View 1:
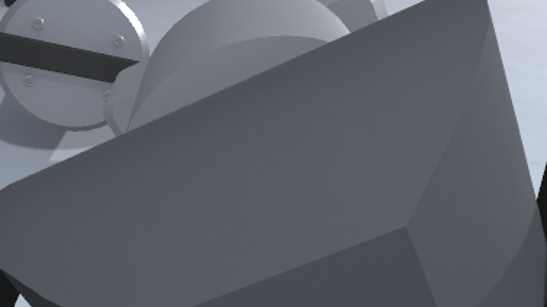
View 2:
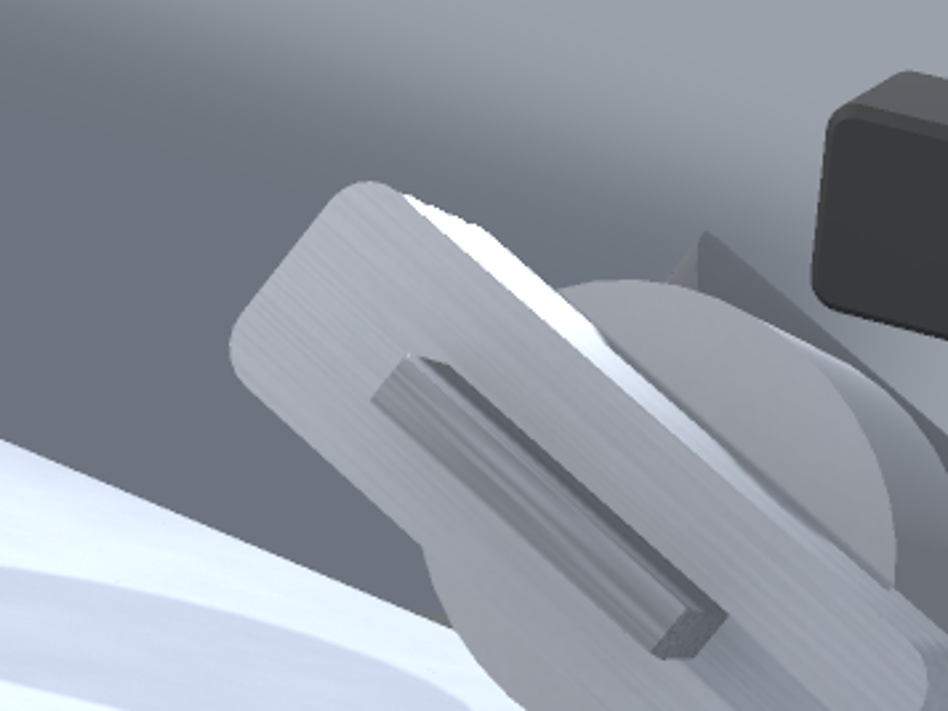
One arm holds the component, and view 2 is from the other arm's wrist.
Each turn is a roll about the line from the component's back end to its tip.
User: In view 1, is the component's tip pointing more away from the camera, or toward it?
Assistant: away
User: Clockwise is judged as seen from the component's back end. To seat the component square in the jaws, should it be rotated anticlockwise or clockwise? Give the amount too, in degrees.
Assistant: clockwise, 24°
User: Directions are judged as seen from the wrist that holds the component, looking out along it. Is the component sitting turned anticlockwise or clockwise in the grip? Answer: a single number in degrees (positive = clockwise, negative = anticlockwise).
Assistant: -24
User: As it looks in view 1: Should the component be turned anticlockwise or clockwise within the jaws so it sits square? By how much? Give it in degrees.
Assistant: clockwise, 24°
